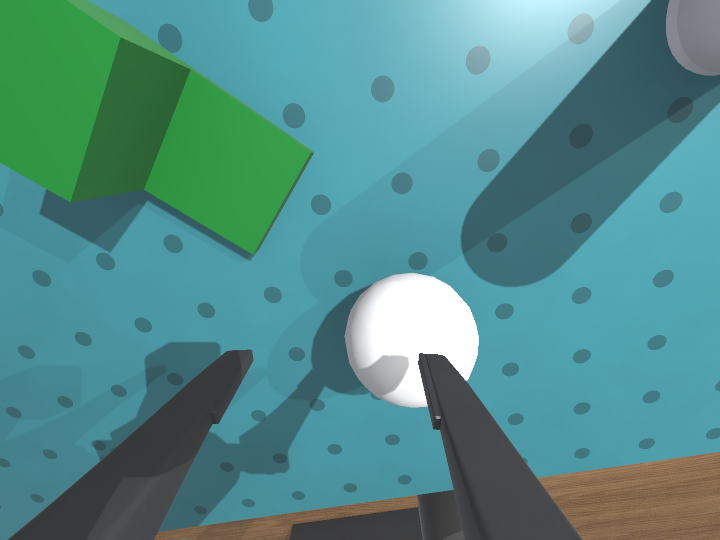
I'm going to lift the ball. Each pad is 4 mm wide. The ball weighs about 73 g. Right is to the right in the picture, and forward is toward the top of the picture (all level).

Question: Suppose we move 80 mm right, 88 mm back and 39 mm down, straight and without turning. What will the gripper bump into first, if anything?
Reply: Nothing

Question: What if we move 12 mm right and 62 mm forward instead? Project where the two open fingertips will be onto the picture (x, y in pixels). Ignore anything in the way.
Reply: [268, 153] and [482, 154]

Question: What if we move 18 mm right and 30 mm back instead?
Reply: [313, 424] and [462, 428]

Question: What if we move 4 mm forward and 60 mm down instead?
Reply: [294, 273] and [400, 275]

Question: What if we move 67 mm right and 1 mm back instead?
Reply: [457, 359] and [626, 363]
